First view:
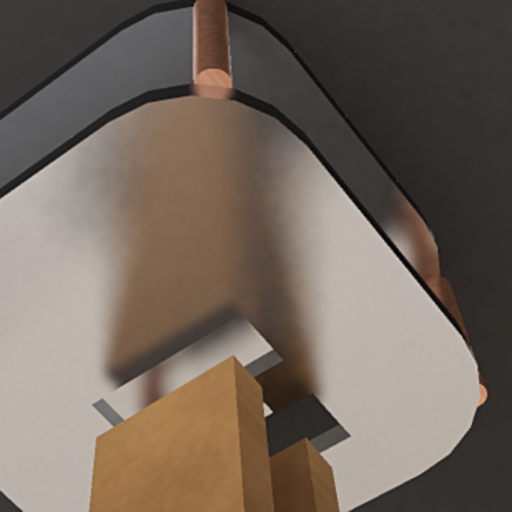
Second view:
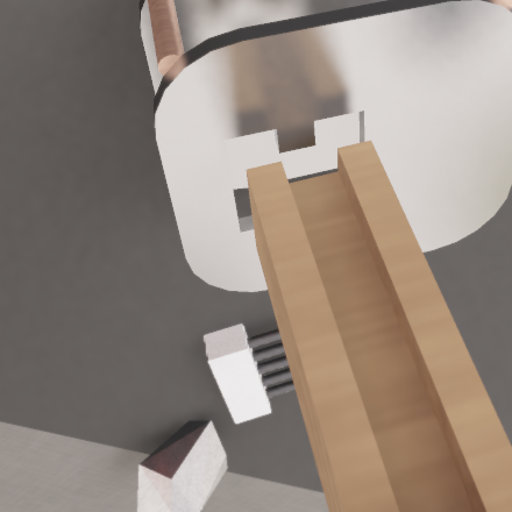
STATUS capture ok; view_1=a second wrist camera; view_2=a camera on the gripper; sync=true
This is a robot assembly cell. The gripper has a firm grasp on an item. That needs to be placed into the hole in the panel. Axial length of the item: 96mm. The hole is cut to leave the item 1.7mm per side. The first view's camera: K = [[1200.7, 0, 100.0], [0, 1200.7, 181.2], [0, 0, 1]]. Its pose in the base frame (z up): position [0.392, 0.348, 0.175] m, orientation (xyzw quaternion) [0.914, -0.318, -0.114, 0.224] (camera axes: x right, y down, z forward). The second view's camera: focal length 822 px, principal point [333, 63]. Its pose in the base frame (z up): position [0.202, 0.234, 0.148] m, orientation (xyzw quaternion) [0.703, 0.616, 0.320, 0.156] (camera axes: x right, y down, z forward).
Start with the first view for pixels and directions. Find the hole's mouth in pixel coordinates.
[221, 420]
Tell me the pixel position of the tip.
[214, 452]
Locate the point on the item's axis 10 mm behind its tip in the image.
[216, 500]
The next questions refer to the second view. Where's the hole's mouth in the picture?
[299, 173]
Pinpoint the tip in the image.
[311, 196]
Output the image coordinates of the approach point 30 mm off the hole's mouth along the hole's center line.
[338, 296]
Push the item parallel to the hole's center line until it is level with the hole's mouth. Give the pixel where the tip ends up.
[303, 170]
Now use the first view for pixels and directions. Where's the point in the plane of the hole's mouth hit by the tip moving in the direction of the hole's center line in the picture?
[213, 419]
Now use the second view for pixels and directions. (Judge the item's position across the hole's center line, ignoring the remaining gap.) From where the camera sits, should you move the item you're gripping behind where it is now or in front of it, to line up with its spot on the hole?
Behind
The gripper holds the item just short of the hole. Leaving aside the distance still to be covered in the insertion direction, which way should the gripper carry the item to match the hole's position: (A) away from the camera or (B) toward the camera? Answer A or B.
A
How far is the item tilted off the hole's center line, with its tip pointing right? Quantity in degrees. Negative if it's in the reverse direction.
-1
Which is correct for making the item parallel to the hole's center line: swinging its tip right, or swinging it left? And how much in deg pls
right, 1°
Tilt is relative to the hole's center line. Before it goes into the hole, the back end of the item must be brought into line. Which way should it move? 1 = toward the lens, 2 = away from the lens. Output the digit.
1
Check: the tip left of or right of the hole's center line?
right
